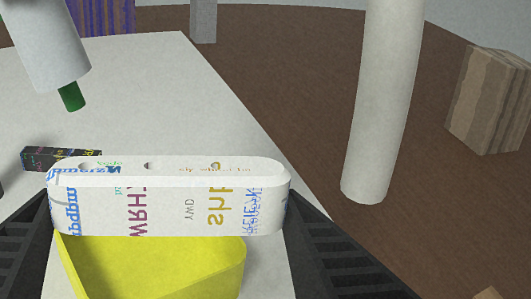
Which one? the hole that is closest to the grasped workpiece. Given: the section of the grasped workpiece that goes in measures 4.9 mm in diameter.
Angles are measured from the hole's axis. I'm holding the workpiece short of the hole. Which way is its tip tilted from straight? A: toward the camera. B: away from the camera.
B
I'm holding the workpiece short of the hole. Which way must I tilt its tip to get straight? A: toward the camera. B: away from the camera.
A
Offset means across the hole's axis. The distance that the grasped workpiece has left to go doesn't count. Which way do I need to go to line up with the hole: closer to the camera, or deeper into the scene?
Deeper into the scene.
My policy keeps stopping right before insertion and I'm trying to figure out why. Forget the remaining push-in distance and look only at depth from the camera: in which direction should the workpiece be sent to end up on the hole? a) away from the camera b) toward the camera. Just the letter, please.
a
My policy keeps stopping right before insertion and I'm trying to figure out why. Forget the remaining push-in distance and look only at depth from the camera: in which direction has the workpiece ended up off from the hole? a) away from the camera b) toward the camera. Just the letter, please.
b
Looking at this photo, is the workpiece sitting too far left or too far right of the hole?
It's sitting too far left.
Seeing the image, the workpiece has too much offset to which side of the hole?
The left
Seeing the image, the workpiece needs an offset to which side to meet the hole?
The right
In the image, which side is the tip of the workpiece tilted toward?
Right
